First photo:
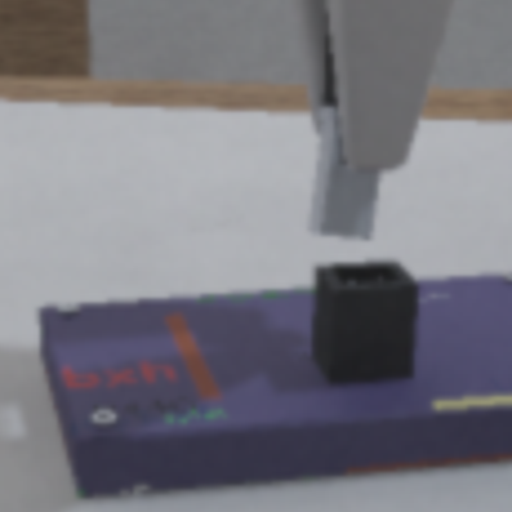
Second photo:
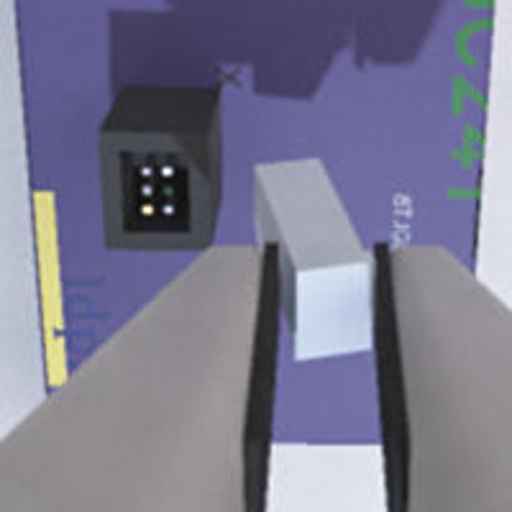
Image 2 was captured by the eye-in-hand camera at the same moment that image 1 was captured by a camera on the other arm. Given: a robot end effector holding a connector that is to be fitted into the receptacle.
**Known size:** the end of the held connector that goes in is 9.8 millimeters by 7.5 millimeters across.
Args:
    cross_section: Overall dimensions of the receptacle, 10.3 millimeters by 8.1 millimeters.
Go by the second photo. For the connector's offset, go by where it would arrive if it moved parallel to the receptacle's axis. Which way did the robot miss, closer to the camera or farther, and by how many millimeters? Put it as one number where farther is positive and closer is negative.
-3.8 mm
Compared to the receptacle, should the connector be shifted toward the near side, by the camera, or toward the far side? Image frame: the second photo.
Toward the far side, 3.8 mm.
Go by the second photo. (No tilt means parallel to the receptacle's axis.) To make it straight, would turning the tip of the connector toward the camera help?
No
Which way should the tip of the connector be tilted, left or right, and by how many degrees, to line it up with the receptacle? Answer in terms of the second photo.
Right, 16 degrees
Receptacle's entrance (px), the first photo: [366, 274]
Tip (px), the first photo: [339, 236]
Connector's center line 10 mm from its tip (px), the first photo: [346, 180]
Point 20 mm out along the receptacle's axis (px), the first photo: [372, 162]
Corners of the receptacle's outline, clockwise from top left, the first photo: [331, 268], [388, 264], [402, 280], [343, 284]
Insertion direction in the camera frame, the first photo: [0.01, 0.89, 0.46]
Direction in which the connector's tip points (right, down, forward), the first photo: [-0.11, 0.98, 0.19]
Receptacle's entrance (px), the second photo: [155, 192]
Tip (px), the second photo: [286, 196]
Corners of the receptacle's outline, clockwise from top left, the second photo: [119, 151], [188, 152], [191, 233], [123, 232]
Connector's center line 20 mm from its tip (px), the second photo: [329, 298]
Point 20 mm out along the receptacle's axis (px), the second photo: [129, 268]
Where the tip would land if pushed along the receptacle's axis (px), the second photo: [286, 190]
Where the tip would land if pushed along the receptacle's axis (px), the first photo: [339, 245]
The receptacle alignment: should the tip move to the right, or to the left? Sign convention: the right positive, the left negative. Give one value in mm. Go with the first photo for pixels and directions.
+5.0
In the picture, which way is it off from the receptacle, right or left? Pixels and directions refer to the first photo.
left
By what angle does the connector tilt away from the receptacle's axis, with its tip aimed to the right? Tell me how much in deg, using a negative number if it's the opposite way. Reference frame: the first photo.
-5
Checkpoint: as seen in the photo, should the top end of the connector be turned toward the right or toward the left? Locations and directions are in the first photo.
left
